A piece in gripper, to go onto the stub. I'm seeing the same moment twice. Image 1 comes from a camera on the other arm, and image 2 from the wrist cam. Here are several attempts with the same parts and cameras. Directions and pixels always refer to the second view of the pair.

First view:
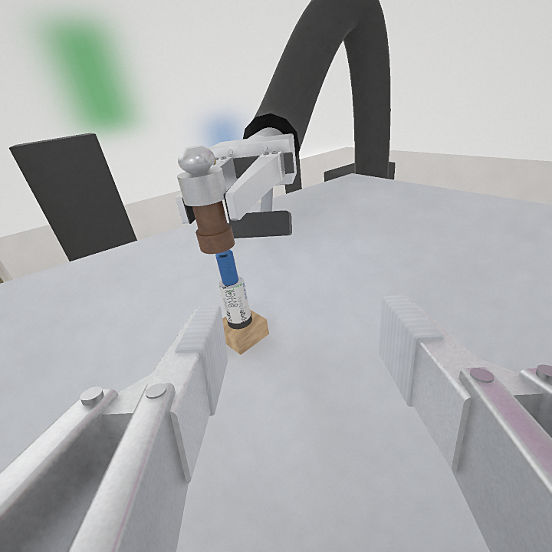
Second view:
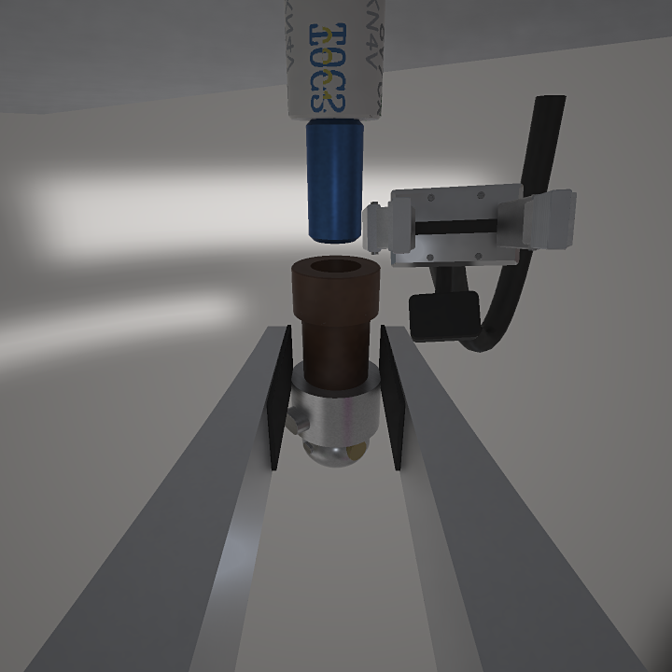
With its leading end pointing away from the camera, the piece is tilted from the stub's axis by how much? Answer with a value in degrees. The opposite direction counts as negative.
0
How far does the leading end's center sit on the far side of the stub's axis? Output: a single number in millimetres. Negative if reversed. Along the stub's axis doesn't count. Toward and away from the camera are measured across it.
8
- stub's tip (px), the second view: (334, 239)
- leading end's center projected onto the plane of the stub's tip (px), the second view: (335, 232)
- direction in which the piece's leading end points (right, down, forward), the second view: [0.00, -0.91, -0.41]
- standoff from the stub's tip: 9 mm

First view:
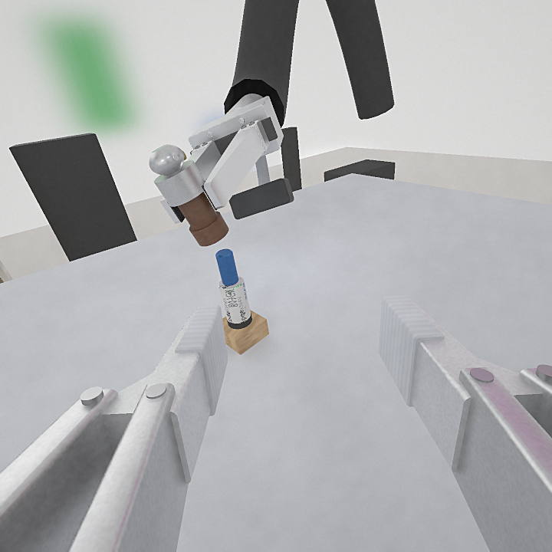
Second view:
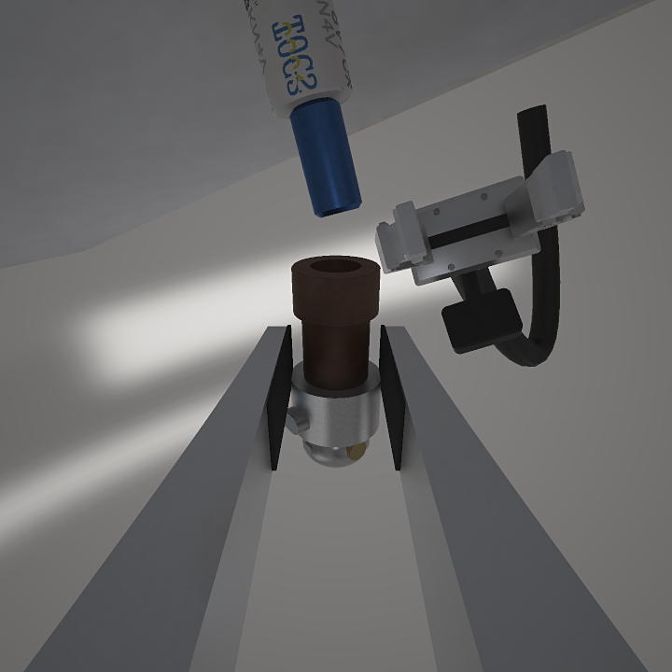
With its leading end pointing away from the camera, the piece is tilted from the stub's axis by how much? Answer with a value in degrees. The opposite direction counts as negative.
-9
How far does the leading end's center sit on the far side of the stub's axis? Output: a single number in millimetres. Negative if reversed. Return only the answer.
1
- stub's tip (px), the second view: (339, 213)
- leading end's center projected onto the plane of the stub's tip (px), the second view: (323, 217)
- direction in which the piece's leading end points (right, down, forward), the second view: [0.00, -0.91, -0.41]
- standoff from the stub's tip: 13 mm

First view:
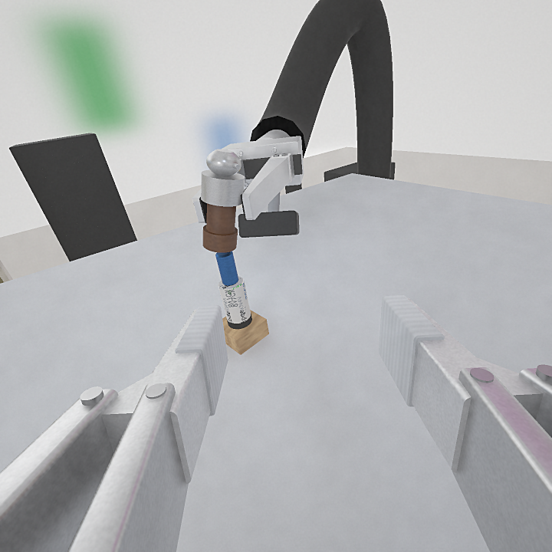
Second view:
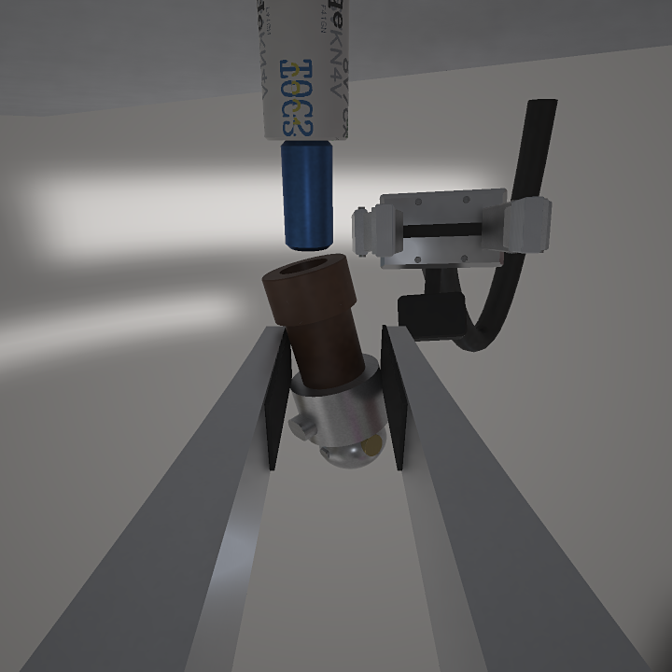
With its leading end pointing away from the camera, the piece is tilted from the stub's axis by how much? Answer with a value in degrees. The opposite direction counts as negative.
5
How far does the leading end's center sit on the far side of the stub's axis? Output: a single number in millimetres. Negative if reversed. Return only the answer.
0
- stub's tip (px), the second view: (309, 247)
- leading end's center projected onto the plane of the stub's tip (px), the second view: (302, 247)
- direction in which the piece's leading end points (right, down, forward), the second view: [-0.25, -0.91, -0.33]
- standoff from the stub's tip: 5 mm

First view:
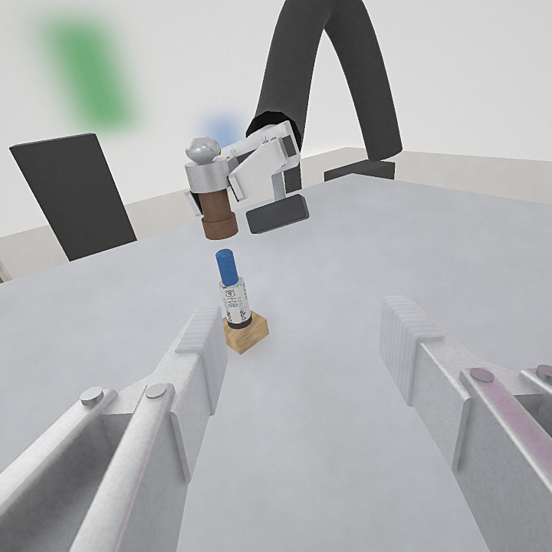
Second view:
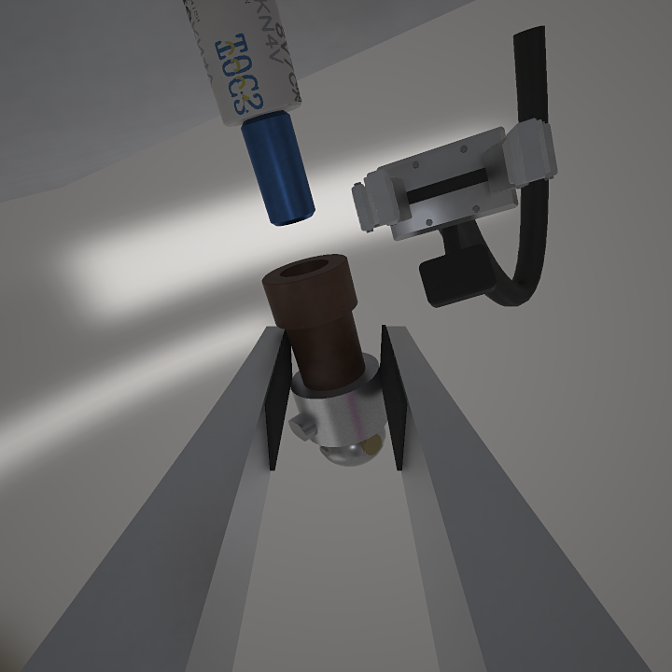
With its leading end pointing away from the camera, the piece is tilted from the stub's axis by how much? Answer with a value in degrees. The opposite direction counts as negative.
1
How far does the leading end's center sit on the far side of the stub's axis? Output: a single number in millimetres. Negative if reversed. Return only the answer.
-6
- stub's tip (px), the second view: (294, 220)
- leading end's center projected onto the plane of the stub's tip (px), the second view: (291, 224)
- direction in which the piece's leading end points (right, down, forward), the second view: [-0.24, -0.89, -0.38]
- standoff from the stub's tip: 12 mm
